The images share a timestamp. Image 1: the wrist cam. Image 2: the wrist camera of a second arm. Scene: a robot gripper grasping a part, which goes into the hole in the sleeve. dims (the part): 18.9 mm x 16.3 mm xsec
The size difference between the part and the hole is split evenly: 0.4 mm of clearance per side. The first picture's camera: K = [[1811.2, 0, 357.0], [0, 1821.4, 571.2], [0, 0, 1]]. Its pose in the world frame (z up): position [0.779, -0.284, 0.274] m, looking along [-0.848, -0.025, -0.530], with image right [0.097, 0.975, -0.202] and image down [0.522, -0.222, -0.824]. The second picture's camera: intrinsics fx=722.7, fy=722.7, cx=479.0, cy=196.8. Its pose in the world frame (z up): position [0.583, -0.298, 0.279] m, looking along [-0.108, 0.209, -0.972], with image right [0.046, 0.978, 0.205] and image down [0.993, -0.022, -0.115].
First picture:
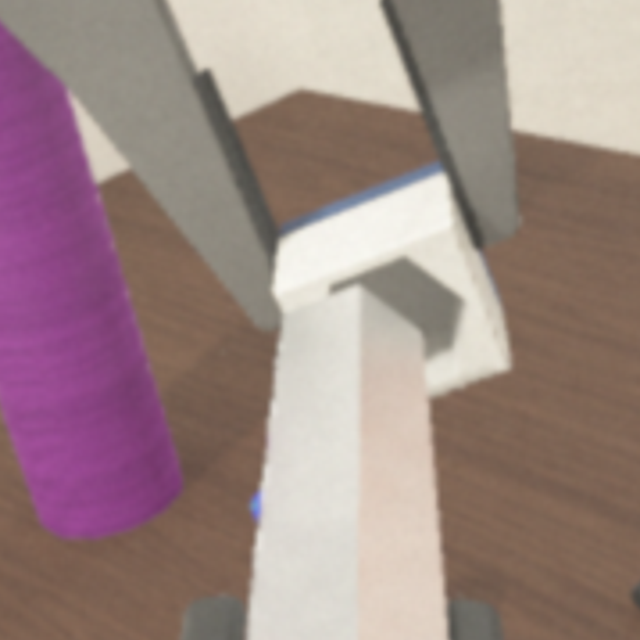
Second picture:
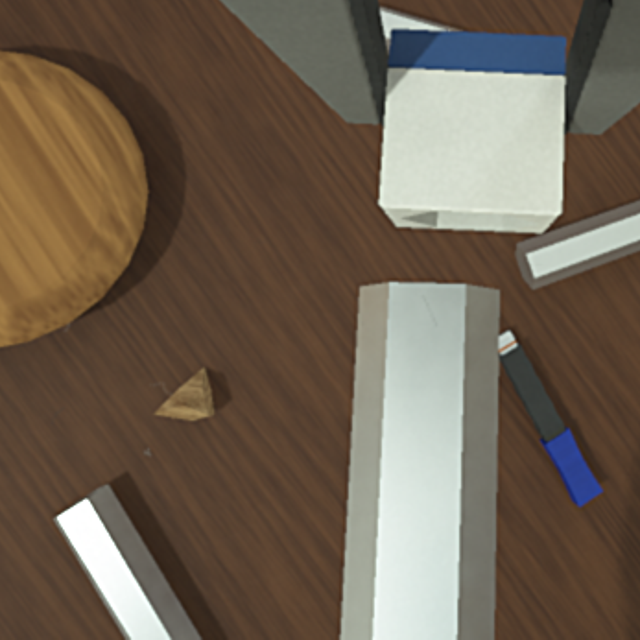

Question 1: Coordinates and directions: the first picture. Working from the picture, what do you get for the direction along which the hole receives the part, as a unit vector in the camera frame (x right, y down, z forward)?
[0.01, -0.51, 0.86]

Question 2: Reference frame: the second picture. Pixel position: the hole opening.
[469, 221]

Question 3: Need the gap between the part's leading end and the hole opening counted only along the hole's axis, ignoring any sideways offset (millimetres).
9.6

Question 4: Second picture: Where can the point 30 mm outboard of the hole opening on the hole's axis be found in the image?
[459, 443]

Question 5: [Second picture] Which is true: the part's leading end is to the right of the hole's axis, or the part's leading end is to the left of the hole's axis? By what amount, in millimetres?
5.0 mm left

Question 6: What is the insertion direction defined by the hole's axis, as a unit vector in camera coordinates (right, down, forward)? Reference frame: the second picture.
[0.04, -0.99, 0.16]

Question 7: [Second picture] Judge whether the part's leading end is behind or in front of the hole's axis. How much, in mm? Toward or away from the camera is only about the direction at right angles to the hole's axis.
2.4 mm in front

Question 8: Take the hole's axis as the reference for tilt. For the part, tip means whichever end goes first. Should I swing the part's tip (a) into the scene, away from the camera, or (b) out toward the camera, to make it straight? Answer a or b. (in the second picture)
b

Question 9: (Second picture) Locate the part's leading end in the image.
[429, 288]

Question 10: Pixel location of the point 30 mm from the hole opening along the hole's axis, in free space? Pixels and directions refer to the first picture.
[396, 441]

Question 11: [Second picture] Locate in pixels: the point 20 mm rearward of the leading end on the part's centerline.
[424, 443]

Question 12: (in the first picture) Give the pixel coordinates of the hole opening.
[393, 331]

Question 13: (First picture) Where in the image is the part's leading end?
[347, 360]

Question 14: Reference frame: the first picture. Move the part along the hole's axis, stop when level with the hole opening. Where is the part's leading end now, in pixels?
[348, 328]

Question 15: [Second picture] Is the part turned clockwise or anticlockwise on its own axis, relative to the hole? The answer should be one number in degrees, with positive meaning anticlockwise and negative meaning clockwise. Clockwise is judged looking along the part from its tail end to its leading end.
-0.7

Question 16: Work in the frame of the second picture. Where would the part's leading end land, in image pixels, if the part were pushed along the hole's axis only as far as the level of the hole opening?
[433, 217]

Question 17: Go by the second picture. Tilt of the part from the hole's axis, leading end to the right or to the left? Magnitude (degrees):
1.1 degrees left

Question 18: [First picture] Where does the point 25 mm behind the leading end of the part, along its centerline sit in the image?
[346, 449]
